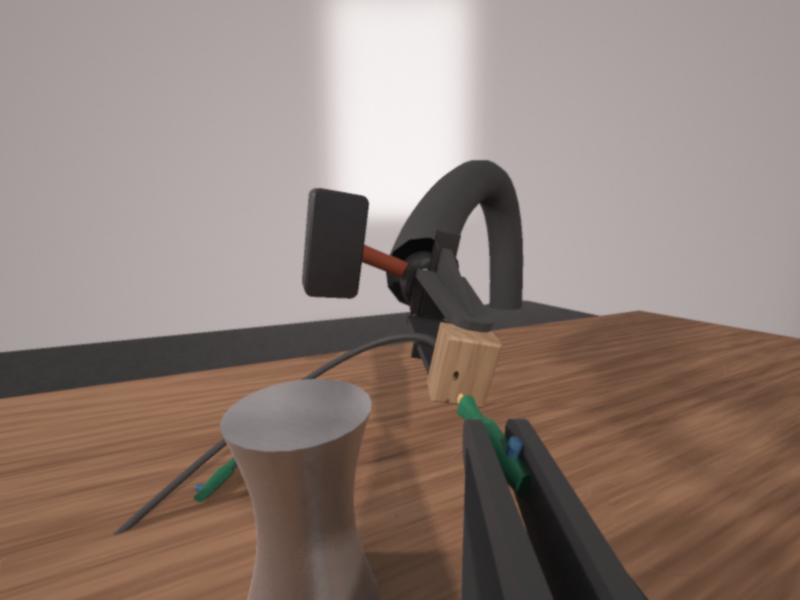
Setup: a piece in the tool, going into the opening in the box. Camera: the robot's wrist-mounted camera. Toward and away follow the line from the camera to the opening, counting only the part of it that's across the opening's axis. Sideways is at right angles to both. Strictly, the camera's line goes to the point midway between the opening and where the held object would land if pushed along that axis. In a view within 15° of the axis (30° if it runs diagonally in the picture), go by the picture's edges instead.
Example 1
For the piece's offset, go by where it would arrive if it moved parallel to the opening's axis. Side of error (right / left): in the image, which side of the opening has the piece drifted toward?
Left
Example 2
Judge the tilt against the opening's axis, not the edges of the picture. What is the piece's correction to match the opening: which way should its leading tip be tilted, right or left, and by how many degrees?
Right, 10 degrees
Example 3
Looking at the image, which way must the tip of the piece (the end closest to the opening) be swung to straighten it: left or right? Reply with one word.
right
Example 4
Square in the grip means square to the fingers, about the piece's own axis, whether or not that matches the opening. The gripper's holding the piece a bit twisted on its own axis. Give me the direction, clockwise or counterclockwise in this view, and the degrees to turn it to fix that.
Counterclockwise, 15°
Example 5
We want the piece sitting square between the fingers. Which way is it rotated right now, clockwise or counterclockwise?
Right now it's rotated clockwise, by 15°.
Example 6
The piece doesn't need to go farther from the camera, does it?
No, it doesn't.
